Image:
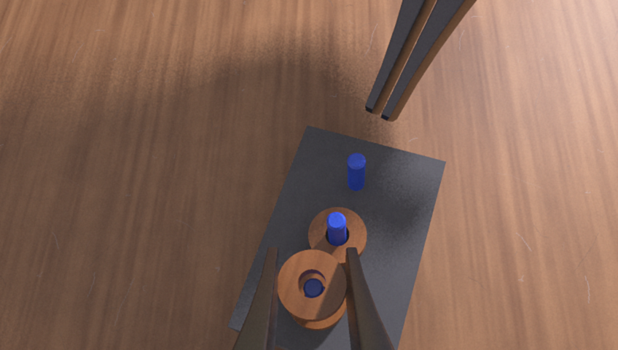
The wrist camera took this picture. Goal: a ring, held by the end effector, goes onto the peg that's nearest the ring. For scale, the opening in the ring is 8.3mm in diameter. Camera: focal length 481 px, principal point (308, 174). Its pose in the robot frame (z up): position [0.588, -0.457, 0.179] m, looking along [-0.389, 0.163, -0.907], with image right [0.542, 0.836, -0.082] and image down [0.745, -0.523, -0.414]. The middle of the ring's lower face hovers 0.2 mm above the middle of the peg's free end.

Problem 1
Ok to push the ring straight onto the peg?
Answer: Yes. It's lined up and straight, so slide it straight on.

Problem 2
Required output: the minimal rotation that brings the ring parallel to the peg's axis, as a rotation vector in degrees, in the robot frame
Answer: [0, 0, 0]

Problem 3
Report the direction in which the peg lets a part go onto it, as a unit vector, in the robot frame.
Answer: [0.00, 0.00, -1.00]

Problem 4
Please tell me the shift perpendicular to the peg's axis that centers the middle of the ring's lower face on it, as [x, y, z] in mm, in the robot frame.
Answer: [0.1, 0.0, 0.0]

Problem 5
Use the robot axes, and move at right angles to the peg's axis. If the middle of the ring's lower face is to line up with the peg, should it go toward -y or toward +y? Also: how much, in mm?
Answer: 0.0 mm
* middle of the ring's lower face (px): (312, 287)
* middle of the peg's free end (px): (313, 287)
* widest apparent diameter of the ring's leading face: 68 px
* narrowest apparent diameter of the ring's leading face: 66 px
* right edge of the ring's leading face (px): (346, 286)
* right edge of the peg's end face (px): (321, 287)
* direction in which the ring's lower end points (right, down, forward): [0.08, 0.41, 0.91]
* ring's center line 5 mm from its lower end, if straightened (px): (311, 283)
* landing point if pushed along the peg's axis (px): (312, 287)
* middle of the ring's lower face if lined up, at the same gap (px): (313, 287)
